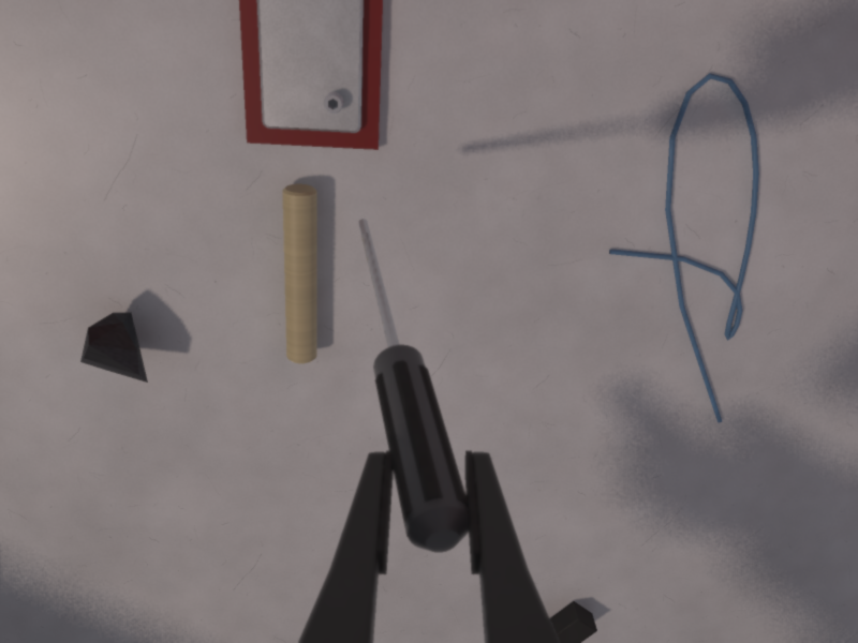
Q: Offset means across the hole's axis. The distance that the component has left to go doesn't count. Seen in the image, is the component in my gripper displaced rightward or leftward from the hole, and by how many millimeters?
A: Rightward, 10.6 mm

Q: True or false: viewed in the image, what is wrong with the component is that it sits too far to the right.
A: True

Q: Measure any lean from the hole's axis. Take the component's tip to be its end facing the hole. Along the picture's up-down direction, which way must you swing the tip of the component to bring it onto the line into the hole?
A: Downward

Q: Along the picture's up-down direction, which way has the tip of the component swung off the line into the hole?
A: Upward

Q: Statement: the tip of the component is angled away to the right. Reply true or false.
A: false

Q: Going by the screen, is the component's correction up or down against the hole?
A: The correction is up on the screen.
